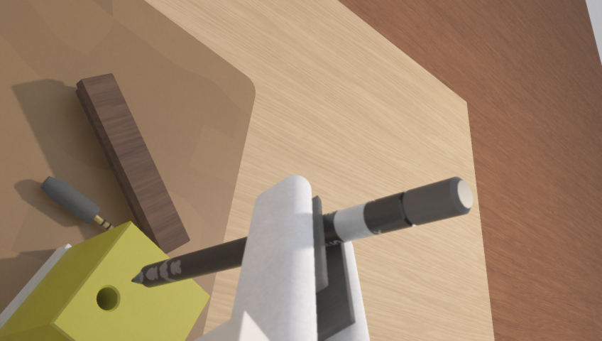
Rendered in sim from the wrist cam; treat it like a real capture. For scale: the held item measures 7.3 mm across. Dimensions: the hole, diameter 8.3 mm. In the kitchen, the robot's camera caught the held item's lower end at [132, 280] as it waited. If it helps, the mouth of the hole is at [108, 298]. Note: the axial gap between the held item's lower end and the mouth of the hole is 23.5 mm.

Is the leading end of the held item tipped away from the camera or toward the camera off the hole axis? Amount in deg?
2 degrees away
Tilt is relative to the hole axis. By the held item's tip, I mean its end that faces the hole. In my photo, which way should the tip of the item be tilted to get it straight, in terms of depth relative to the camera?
Toward the camera
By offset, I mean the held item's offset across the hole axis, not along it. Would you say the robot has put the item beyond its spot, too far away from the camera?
No
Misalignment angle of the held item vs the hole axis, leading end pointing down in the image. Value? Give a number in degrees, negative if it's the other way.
-1
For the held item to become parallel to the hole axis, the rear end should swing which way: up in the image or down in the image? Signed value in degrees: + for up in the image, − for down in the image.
1
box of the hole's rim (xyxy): [97, 286, 118, 310]
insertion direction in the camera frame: [-0.71, 0.29, 0.64]
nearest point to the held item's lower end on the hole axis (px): [142, 288]
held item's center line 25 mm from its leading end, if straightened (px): [174, 267]
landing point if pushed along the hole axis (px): [98, 291]
